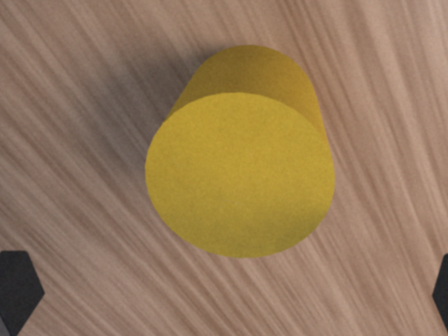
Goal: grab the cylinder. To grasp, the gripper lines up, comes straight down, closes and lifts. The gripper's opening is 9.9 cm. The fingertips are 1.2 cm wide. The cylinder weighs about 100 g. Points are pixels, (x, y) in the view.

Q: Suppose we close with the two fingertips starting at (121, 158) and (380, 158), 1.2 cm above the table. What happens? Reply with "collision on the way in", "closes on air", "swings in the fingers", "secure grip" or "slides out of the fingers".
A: secure grip
